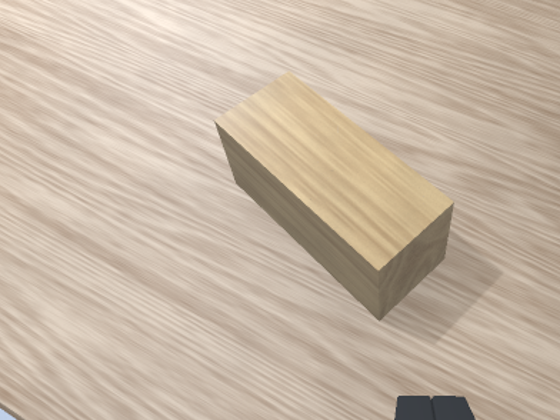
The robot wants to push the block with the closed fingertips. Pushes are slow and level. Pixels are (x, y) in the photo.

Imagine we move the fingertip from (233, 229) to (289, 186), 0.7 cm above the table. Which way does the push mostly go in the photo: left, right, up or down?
right

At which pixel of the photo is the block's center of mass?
(332, 191)

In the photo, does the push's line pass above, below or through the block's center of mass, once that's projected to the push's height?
Above it

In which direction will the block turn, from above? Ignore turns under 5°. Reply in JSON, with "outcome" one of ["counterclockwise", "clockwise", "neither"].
{"outcome": "clockwise"}
